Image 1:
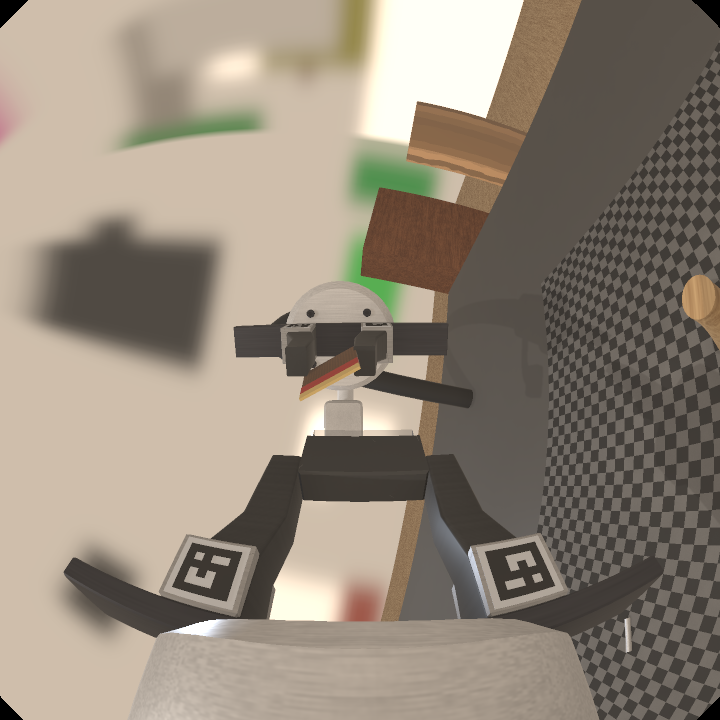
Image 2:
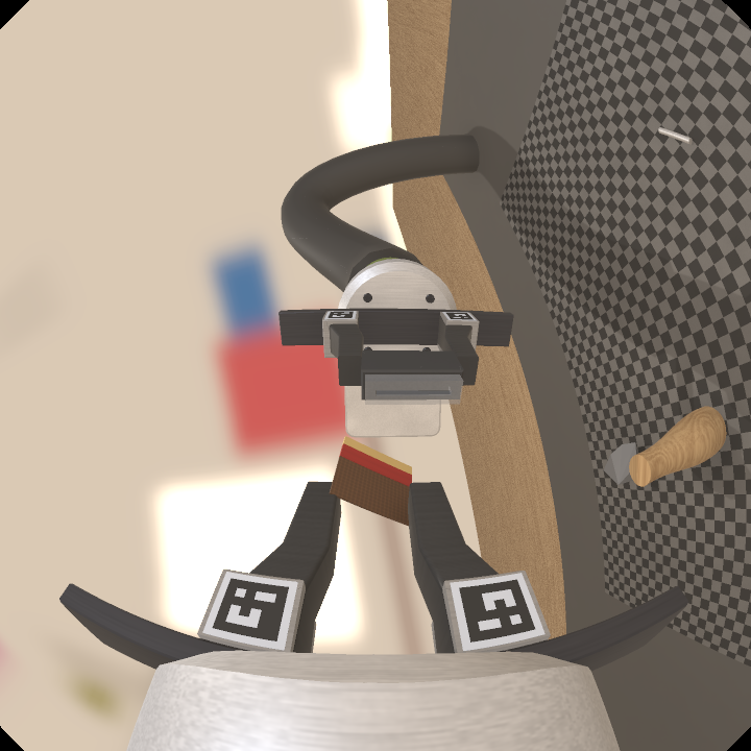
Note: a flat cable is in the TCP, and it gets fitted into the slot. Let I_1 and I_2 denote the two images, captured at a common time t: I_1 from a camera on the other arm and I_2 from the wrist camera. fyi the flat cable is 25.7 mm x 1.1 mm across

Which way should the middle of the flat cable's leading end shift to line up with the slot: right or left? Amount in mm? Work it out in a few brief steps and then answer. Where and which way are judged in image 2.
Leading end at (378, 453), slot at (414, 393)
Gap along the axis ≈ 12.1 mm
Pushed straight in, it lands at (378, 431)
Its miss has a component of 40.2 px left
Scale that way ≈ 2.81 px/mm
Offset = 40.2 / 2.81 = 14.3 mm
Answer: right, 14.3 mm
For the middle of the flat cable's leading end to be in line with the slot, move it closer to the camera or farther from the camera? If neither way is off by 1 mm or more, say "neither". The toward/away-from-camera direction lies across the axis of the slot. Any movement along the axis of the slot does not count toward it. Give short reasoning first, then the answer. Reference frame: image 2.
Leading end at (378, 453), slot at (414, 393)
Gap along the axis ≈ 12.1 mm
Pushed straight in, it lands at (378, 431)
Its miss has a component of 34.5 px farther from the camera
Scale that way ≈ 2.33 px/mm
Offset = 34.5 / 2.33 = 14.8 mm
Answer: closer
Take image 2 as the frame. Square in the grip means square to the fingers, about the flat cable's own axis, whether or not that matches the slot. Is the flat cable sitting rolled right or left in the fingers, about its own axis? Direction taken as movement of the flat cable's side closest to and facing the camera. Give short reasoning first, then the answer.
Across its leading end, its midline runs from (344, 436) to (410, 467)
Square in the fingers, that would run from (341, 450) to (416, 454)
So it's rolled about 28° right
Answer: right
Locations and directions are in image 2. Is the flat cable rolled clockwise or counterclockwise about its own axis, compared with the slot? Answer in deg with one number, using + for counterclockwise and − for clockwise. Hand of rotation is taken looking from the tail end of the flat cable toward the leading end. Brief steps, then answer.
Across its leading end, its midline runs from (344, 436) to (410, 467)
Matched to the slot, that would run from (341, 450) to (416, 454)
So it's rolled about 28° clockwise
Answer: -28
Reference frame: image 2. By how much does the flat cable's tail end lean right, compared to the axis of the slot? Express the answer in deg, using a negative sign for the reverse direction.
-5
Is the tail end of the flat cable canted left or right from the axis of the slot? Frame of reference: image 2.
left
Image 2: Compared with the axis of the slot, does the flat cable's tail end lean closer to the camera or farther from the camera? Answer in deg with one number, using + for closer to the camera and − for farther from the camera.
1
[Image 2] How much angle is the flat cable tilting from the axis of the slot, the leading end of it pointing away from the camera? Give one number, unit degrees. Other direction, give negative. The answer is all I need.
1
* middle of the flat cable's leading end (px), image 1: (329, 384)
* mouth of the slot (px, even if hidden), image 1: (363, 441)
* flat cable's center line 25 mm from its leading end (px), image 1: (329, 360)
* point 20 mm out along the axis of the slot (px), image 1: (363, 412)
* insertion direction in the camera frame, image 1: [-0.01, 0.36, -0.93]
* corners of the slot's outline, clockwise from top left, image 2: (376, 391), (451, 390), (450, 394), (376, 395)
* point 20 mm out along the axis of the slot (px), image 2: (421, 427)
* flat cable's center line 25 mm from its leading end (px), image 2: (371, 509)
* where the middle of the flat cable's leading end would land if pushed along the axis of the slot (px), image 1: (325, 400)
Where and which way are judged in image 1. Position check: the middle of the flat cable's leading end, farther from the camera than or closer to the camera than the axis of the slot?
closer
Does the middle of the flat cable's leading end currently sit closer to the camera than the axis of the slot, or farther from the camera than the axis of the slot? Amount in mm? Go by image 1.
closer, 15.1 mm
